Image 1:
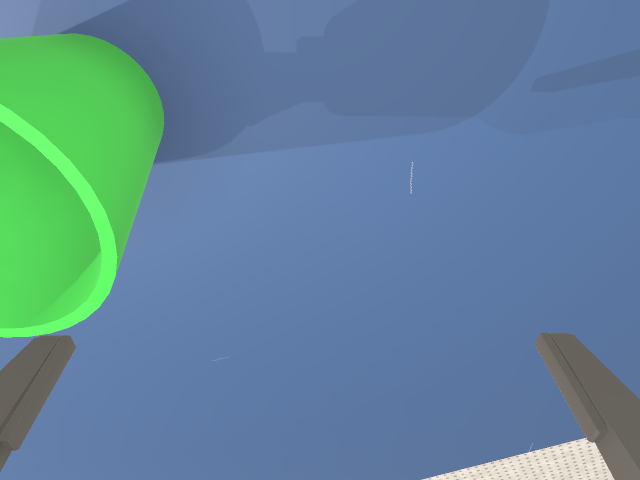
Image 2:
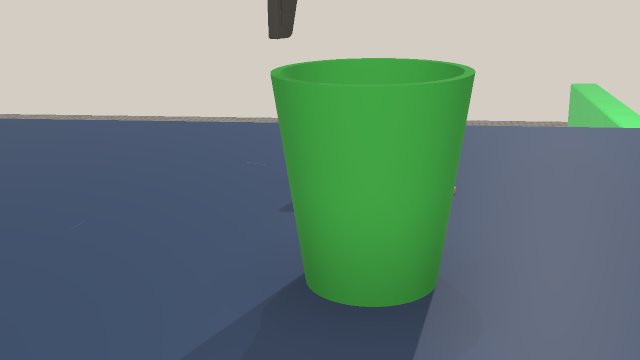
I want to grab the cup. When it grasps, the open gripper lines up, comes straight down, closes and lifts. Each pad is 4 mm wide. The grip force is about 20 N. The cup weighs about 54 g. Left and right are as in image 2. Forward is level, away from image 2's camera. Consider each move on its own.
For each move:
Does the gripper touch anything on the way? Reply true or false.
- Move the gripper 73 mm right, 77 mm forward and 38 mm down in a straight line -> true
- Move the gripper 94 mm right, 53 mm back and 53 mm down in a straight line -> true
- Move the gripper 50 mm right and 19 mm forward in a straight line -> false
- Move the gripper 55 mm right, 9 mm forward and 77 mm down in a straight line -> true
